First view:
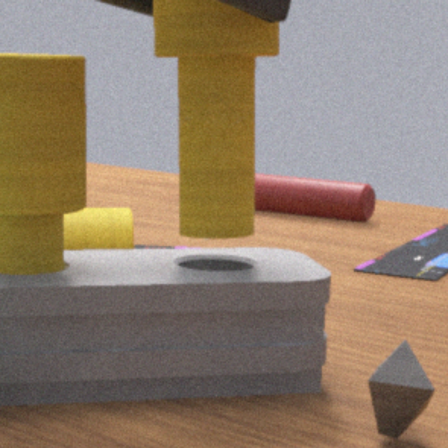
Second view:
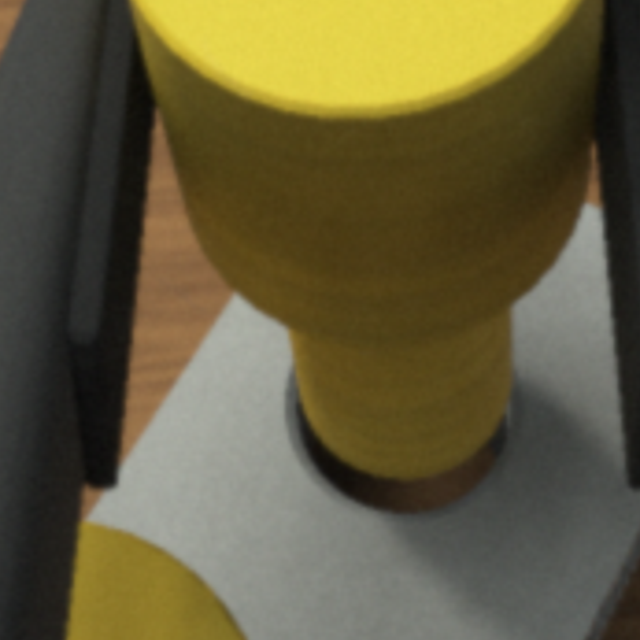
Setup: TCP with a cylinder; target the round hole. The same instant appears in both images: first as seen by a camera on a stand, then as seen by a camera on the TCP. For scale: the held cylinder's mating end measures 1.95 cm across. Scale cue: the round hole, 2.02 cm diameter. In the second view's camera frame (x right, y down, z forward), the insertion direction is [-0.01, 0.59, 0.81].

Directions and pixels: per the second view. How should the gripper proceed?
Tilt the cylinder's back end 3° right, pivoting on its lower end. Then guide it straight in.
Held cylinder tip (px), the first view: (216, 233)
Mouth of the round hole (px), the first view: (215, 262)
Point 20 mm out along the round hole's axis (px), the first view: (218, 185)
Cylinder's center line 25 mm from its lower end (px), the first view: (216, 135)
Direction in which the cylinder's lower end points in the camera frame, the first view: [0.01, 0.97, 0.25]
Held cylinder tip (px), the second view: (405, 372)
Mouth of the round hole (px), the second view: (403, 402)
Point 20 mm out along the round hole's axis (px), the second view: (406, 319)
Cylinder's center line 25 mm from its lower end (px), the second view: (394, 259)
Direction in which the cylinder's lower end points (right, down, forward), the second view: [0.04, 0.59, 0.81]
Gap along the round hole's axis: 8 mm
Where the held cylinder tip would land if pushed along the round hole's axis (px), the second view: (404, 402)
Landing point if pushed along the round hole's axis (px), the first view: (216, 262)
